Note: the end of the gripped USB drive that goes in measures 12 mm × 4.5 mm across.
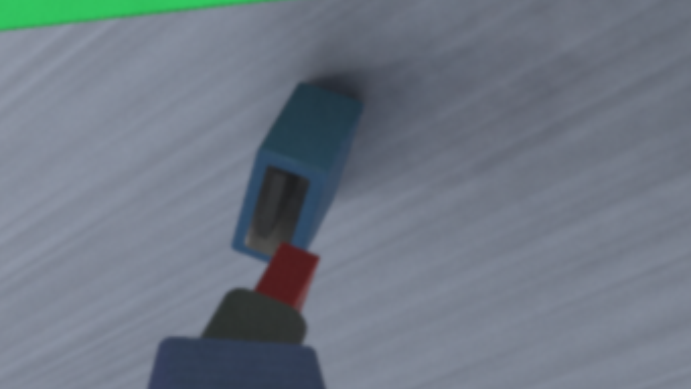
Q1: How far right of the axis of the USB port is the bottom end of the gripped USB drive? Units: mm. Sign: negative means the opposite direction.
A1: 4.9
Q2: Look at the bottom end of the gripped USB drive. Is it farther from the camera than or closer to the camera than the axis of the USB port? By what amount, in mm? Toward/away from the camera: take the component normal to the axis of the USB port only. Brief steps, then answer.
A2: Tip at (287, 287), USB port at (276, 213)
Gap along the axis ≈ 7.6 mm
Pushed straight in, it lands at (307, 249)
Its miss has a component of 18.2 px farther from the camera
Scale that way ≈ 6.78 px/mm
Offset = 18.2 / 6.78 = 2.7 mm
Final answer: 2.7 mm farther
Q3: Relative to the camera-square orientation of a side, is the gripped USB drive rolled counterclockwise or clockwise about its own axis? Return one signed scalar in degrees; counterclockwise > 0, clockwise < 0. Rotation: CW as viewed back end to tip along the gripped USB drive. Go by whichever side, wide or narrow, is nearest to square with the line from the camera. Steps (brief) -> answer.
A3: Across its tip, its midline runs from (268, 280) to (307, 295)
Square to the camera, that would run from (269, 278) to (306, 297)
So it's rolled about 7° counterclockwise
Final answer: 7
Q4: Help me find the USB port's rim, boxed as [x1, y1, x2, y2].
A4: [243, 163, 311, 261]
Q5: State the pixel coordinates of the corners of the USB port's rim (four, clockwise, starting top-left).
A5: (267, 163), (311, 179), (285, 261), (243, 246)
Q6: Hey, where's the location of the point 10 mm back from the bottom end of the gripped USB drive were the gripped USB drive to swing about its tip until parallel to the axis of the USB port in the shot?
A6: (259, 342)
